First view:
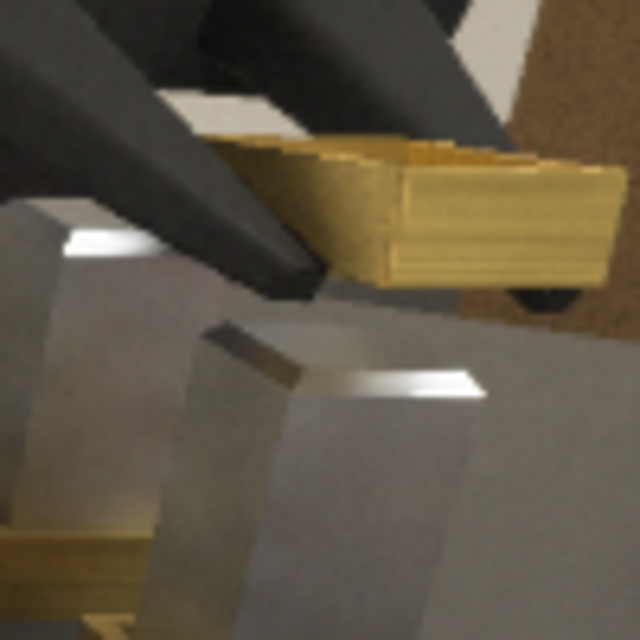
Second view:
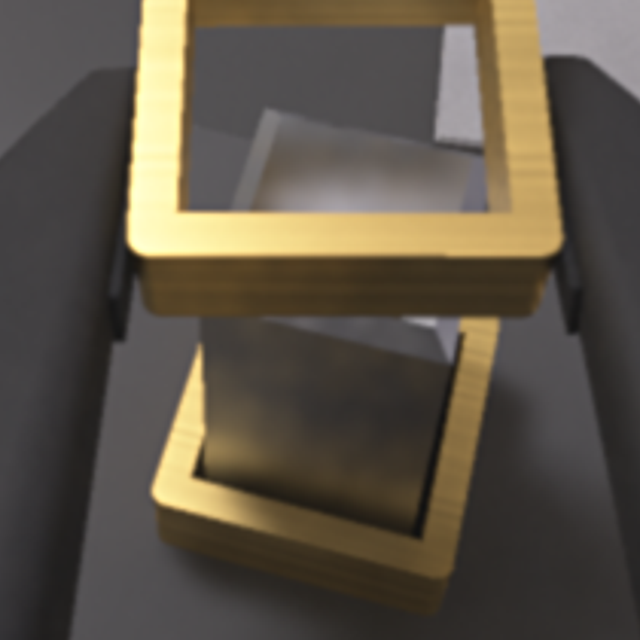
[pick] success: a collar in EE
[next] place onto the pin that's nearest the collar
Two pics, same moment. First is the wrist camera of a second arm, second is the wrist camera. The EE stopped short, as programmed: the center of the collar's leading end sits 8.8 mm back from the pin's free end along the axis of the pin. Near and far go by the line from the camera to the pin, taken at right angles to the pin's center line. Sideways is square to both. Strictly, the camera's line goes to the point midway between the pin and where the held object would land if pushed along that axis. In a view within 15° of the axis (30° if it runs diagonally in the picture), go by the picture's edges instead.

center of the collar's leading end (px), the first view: (385, 264)
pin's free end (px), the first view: (343, 346)
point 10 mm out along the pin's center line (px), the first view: (366, 251)
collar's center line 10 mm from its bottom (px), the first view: (405, 165)
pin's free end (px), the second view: (353, 215)
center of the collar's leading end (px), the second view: (336, 146)
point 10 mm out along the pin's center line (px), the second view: (361, 148)
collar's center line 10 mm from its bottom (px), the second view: (339, 81)
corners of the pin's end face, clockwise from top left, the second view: (280, 115), (472, 158), (434, 327), (227, 276)
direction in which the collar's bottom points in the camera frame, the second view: [0.03, 0.55, 0.84]
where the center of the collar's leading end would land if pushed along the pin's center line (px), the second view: (331, 205)
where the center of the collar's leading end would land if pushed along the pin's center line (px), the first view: (364, 348)
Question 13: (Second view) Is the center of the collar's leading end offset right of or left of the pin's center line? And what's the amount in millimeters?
left, 2.1 mm
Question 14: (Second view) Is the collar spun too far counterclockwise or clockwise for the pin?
Counterclockwise
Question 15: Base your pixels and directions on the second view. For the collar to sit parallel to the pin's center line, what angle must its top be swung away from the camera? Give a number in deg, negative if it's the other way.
6
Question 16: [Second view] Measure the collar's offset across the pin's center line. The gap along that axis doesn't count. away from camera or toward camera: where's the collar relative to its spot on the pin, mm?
away from camera, 0.9 mm
